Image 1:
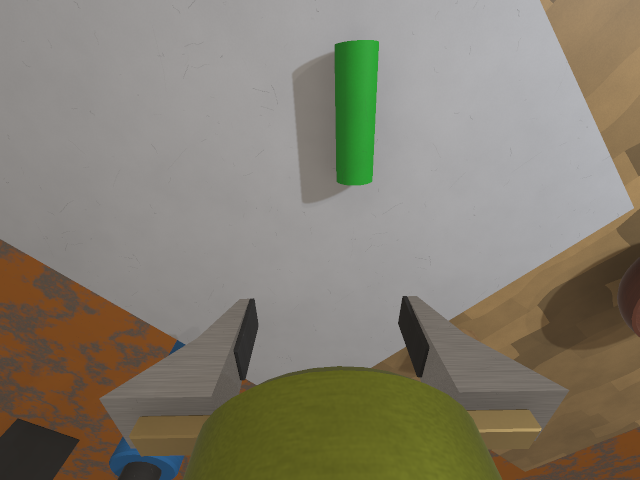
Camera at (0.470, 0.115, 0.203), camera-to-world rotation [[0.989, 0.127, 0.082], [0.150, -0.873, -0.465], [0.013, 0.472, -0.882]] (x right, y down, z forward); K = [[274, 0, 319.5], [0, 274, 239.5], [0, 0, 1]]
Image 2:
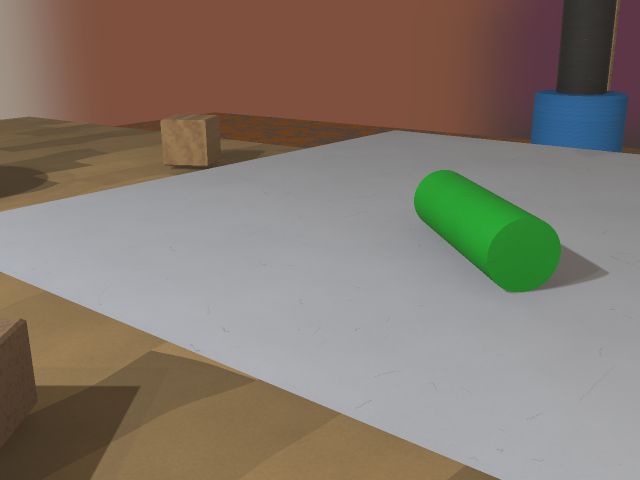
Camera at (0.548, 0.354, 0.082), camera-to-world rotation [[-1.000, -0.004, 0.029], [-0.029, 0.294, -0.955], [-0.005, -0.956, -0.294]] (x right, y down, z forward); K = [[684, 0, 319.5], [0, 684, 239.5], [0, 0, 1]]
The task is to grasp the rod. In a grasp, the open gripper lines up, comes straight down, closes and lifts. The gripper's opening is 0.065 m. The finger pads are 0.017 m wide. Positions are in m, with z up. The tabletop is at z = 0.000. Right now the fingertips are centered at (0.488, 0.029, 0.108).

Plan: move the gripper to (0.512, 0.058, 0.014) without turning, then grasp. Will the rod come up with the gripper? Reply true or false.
false
